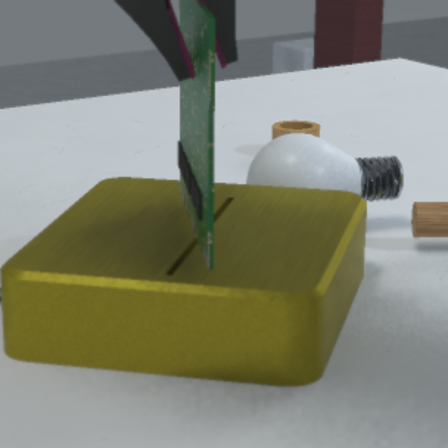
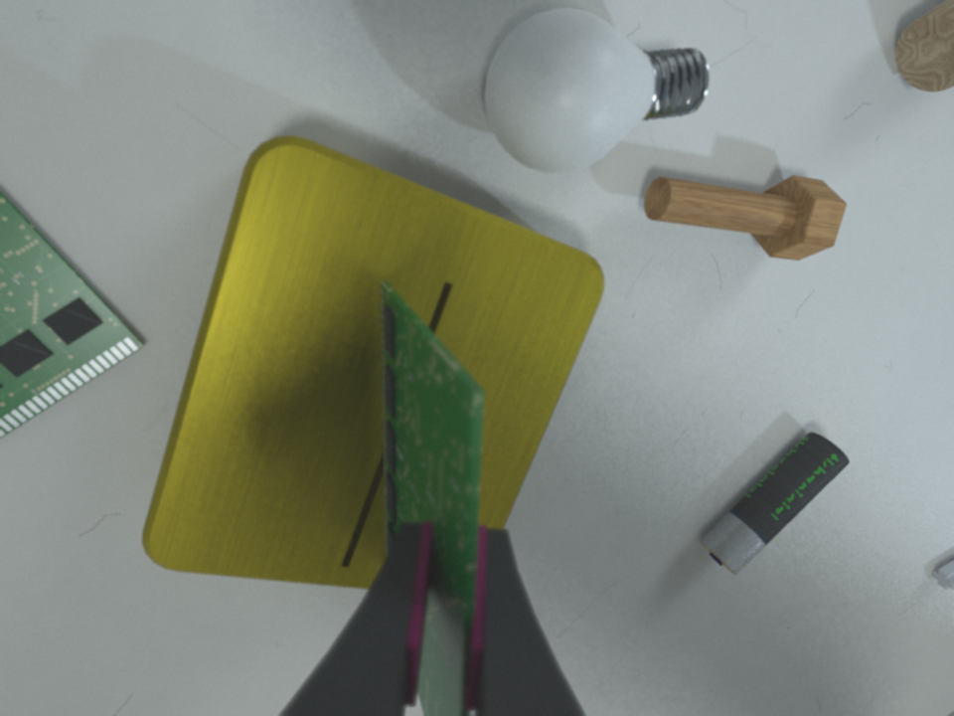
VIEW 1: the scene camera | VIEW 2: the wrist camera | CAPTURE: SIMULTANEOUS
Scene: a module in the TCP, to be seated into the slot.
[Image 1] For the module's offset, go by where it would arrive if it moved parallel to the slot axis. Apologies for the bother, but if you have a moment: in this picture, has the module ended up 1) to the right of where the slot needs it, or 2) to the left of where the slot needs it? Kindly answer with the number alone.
2

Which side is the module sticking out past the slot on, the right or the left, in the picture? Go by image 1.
left

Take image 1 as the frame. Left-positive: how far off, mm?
2 mm

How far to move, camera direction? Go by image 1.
1 mm away from the camera.

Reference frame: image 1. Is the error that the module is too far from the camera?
No

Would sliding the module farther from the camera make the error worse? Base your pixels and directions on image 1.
No
